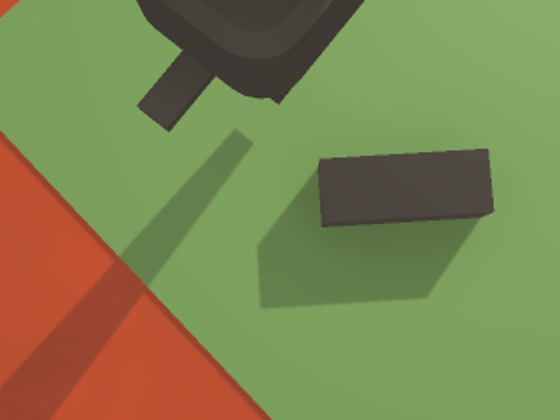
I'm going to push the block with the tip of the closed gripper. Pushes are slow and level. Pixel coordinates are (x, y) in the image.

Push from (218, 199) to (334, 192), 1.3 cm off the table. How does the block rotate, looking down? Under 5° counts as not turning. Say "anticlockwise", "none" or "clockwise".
none
